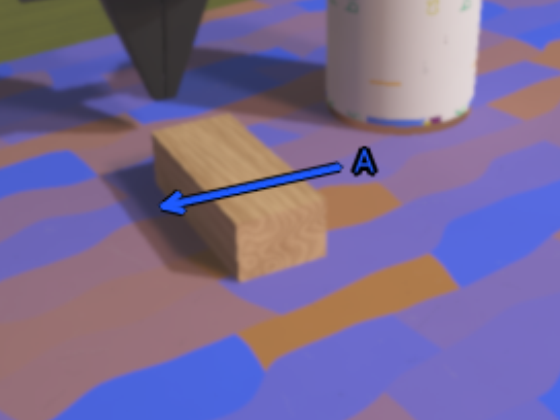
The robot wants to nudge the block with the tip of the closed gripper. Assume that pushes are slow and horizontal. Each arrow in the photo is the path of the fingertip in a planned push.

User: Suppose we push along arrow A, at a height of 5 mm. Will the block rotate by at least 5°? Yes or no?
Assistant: Yes
